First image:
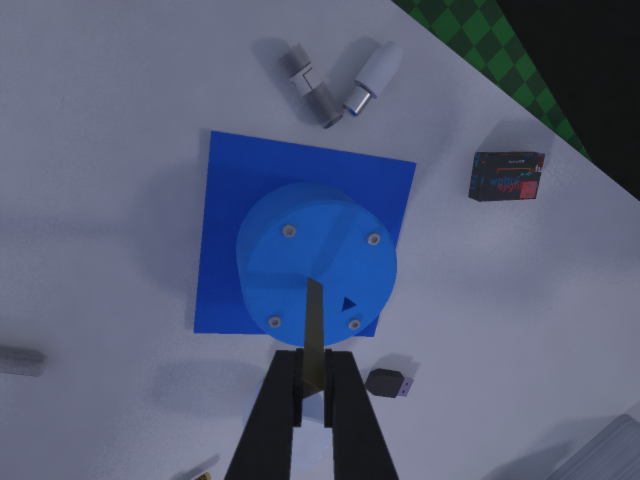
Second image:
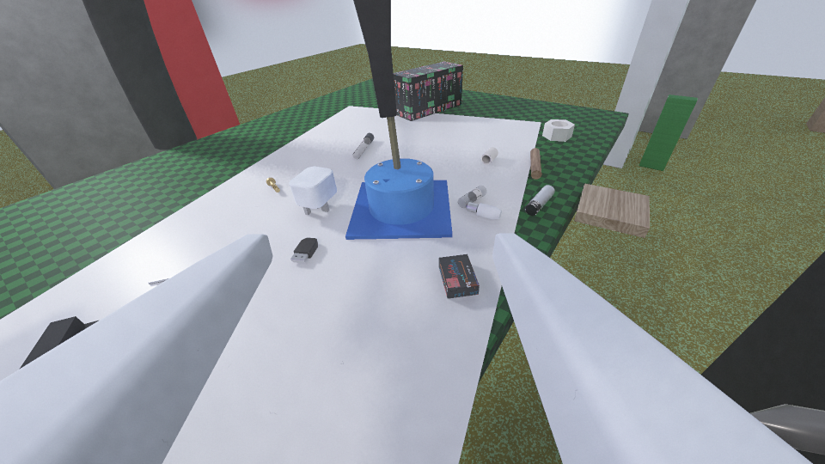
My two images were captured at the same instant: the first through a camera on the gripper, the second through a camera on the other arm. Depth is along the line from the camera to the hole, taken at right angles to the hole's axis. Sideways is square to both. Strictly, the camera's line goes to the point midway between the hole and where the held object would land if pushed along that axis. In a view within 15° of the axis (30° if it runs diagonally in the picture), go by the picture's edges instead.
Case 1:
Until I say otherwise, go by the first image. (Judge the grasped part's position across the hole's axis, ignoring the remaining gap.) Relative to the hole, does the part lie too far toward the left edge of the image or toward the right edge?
It lies too far toward the left edge.
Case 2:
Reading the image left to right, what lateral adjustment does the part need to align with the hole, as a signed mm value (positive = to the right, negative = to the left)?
+9.1 mm
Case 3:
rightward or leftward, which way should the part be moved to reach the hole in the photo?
rightward
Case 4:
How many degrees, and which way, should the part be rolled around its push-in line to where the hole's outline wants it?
9° clockwise.
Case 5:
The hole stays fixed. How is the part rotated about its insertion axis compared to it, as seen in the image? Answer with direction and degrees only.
counterclockwise 9 degrees
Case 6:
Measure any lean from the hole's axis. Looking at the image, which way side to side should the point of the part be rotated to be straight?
Left
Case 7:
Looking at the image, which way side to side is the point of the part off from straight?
Right
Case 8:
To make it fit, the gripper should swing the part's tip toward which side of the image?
Left
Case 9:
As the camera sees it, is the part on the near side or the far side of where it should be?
the near side
